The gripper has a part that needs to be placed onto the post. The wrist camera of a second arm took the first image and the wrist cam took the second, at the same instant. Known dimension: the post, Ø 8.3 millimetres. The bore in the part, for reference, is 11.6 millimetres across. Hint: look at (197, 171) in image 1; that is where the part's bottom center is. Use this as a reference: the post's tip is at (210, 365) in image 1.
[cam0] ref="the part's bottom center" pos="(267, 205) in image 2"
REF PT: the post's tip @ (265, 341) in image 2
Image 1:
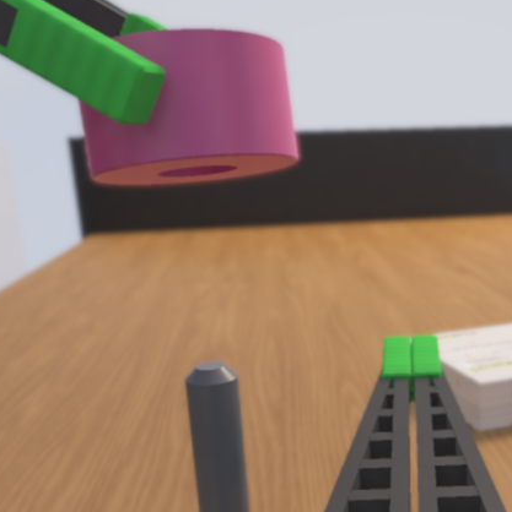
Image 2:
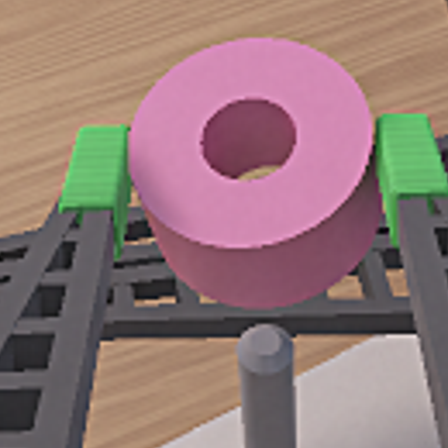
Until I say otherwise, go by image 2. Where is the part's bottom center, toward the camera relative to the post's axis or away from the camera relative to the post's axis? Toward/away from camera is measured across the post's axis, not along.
Away
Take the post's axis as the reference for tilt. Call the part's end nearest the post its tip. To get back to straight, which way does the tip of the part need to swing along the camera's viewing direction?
Toward the camera
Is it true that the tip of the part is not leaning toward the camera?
Yes
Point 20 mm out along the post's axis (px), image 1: (197, 238)
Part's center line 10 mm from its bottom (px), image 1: (187, 100)
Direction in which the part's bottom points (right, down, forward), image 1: [0.11, 0.98, 0.14]
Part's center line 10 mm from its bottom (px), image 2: (255, 164)
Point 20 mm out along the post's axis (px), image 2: (261, 260)
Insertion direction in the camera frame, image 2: [0.04, 0.62, 0.79]
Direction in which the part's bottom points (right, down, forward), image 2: [0.15, 0.52, 0.84]
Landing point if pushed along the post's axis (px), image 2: (272, 332)
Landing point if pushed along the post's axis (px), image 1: (216, 368)
